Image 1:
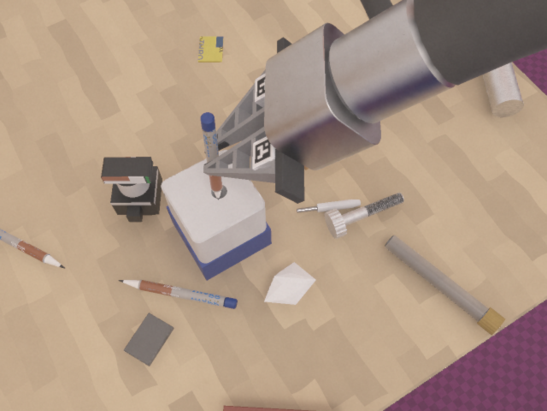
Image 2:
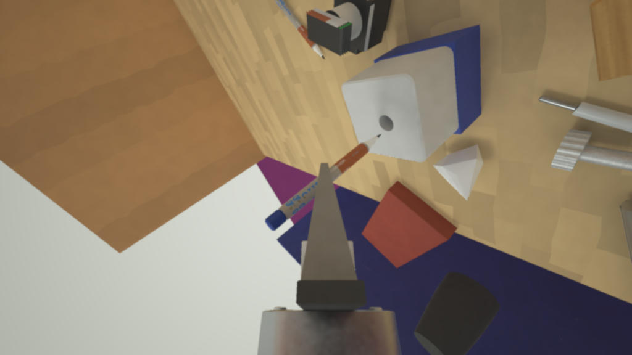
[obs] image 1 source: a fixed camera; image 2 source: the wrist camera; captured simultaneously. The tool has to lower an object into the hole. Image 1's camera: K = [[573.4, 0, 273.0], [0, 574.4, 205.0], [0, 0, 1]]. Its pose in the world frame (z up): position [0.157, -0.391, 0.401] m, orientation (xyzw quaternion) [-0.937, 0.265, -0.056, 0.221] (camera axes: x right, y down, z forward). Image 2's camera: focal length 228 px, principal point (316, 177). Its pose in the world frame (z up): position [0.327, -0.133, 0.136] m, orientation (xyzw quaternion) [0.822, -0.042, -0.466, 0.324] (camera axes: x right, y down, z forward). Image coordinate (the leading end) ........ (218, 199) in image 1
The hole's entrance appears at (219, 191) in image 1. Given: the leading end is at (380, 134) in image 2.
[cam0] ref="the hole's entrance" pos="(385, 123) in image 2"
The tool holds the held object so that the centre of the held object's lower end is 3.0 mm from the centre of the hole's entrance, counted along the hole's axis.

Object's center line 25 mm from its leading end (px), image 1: (216, 182)
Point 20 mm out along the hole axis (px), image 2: (366, 138)
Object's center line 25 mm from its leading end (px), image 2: (357, 153)
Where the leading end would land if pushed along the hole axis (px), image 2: (383, 132)
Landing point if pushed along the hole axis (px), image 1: (218, 201)
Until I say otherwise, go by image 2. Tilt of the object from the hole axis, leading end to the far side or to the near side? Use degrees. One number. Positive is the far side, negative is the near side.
+2.5
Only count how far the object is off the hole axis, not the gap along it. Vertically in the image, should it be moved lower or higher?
Higher
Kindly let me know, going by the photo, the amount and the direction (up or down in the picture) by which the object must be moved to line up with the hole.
Up, 3.8 mm
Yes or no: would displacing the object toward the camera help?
Yes
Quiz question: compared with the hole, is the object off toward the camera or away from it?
Away from it
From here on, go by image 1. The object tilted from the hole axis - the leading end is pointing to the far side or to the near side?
Near side
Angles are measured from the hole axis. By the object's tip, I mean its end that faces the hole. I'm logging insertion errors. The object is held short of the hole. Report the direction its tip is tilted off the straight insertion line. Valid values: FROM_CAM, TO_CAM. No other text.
TO_CAM
